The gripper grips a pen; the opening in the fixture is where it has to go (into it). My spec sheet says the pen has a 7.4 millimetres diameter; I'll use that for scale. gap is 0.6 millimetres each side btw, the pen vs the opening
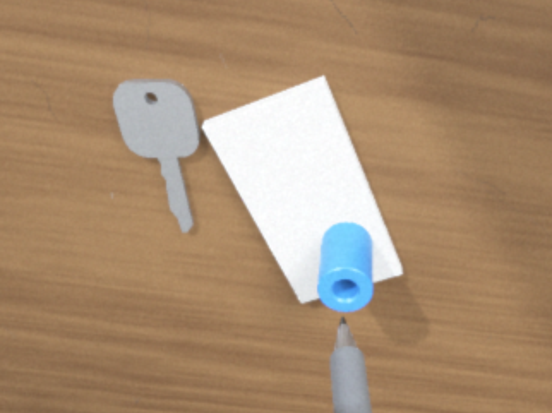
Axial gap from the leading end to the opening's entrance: 60 mm
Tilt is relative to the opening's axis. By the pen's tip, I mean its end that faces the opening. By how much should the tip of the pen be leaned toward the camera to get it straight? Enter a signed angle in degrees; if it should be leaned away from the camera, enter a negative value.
3°
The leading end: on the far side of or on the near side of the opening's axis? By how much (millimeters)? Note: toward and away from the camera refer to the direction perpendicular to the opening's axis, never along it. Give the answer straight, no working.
39 mm to the near side
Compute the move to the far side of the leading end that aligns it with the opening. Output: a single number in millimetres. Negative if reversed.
+39
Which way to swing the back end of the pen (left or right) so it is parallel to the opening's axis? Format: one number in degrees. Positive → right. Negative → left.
-5
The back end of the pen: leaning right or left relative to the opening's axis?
Right
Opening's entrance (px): (345, 291)
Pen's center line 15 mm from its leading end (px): (347, 360)
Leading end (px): (342, 317)
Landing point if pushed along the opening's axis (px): (348, 185)
